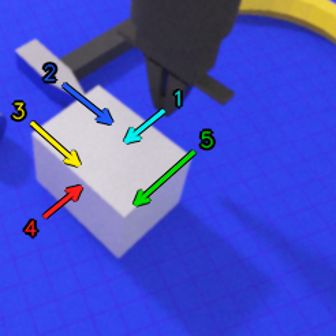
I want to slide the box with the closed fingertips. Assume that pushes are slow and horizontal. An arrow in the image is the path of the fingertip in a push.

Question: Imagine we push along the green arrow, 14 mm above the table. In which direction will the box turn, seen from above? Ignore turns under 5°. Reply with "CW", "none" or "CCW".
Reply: CW
